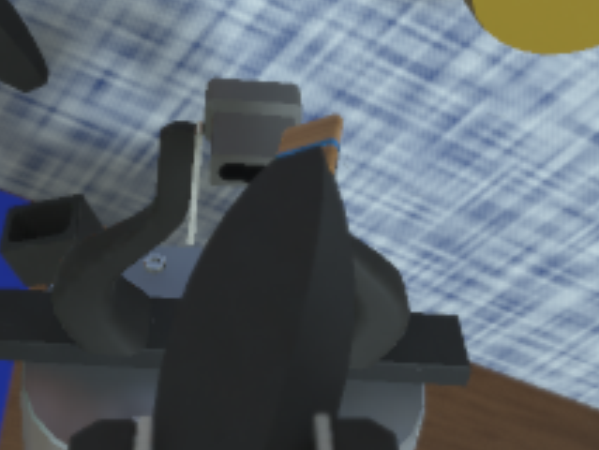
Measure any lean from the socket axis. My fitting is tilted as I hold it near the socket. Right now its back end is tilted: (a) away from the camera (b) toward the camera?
b

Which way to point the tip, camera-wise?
Toward the camera.

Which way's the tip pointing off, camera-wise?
Away from the camera.

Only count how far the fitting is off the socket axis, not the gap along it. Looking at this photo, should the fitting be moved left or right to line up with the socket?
It should be moved left.

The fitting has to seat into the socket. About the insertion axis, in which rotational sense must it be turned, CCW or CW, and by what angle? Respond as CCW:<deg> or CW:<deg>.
CW:30

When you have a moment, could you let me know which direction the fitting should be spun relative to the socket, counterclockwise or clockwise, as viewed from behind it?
Clockwise

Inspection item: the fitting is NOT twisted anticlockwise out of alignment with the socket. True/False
False

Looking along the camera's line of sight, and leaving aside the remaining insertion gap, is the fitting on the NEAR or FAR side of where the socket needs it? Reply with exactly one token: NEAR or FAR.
NEAR

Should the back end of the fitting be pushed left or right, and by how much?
Right, 11°
